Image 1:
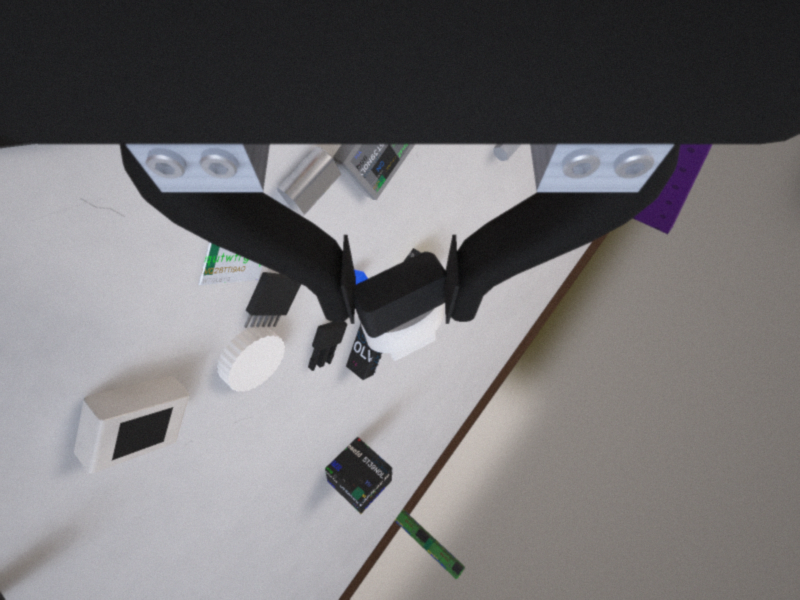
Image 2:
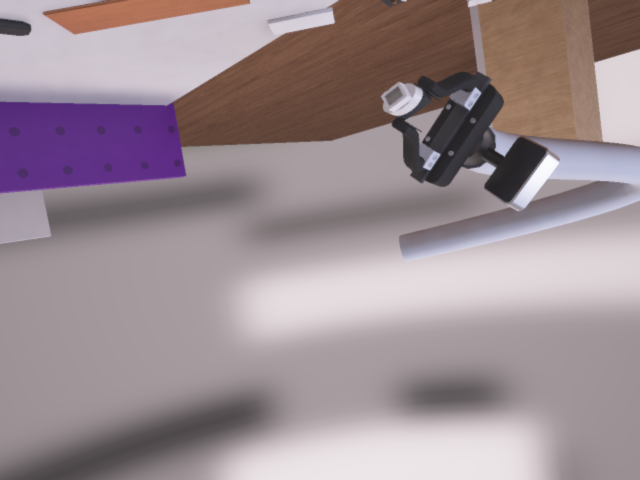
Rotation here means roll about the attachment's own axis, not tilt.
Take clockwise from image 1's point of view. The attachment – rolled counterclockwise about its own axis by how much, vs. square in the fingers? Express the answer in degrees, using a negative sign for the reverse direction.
27
